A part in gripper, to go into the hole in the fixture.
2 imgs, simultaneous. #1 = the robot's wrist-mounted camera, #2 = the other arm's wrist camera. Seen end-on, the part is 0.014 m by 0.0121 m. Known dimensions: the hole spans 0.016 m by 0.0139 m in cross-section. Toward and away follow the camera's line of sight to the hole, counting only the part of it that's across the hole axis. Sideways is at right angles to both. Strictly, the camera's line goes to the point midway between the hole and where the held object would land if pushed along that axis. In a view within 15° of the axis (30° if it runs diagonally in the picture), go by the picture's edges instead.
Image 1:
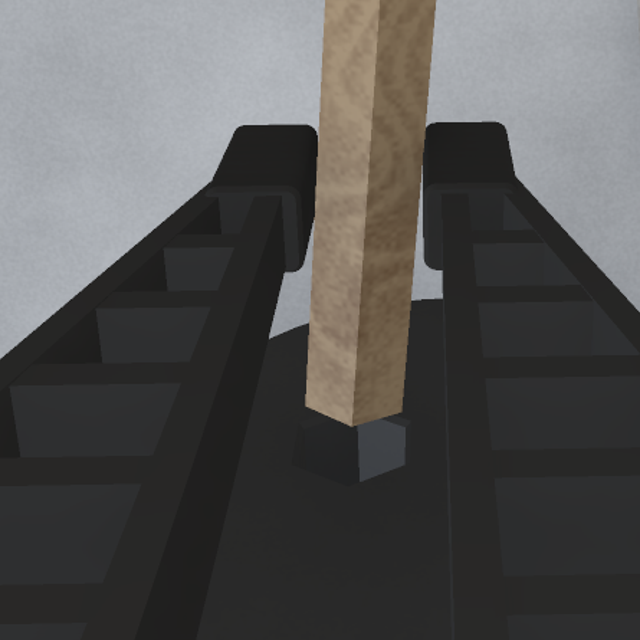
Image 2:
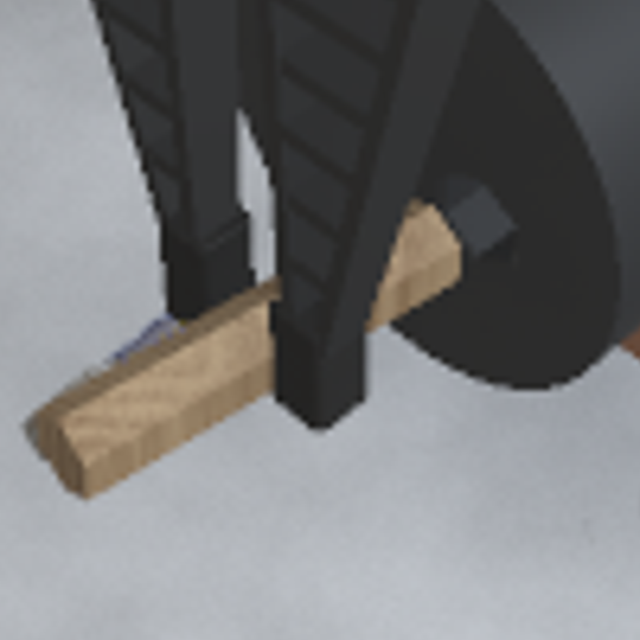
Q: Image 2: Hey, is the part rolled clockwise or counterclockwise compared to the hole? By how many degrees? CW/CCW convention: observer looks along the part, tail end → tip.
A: 0 degrees
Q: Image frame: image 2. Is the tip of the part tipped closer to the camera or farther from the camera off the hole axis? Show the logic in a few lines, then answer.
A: If it were straight, the part would be seen about 59° from end-on
It's seen about 61° from end-on
Its tail end leans 61 - 59 = 2° farther from the camera, so its tip points closer to the camera
Answer: Closer
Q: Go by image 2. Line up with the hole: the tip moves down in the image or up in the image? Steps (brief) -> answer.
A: Tip at [432, 240], hole at [476, 220]
Gap along the axis ≈ 8.7 mm
Pushed straight in, it lands at [473, 210]
Its miss has a component of 9.8 px up in the image
Scale that way ≈ 6.76 px/mm
Offset = 9.8 / 6.76 = 1.4 mm
Answer: Down
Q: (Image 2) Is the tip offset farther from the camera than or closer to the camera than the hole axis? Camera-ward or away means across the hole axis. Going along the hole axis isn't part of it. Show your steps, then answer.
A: Image 2: tip at [432, 240], hole at [476, 220]
Image 1: tip at [355, 392], hole at [352, 442]
Let g be the gap along the axis, d the offset away from image 2's camera, and s the offset downward in image 2
s ≈ -1.4 mm
In image 2 it looks 6.9 mm out along the axis: 0.85 g + 0.53 d = 6.9
In image 1 it looks 0.6 mm across the axis (right is positive): 0.63 d - 0.77 s = 0.6
Solving: g = 8.6 mm, d = -0.8 mm
Answer: Closer
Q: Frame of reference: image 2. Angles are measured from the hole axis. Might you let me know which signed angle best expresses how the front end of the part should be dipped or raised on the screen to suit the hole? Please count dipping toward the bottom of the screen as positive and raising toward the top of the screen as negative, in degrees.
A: -5°
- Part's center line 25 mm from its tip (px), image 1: [366, 217]
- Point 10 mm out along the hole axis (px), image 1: [350, 377]
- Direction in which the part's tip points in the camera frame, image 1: [-0.08, 0.94, 0.34]
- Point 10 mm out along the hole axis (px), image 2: [429, 254]
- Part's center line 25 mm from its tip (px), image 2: [298, 317]
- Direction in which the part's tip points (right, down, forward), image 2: [0.78, -0.38, 0.49]
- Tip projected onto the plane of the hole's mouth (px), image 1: [357, 449]
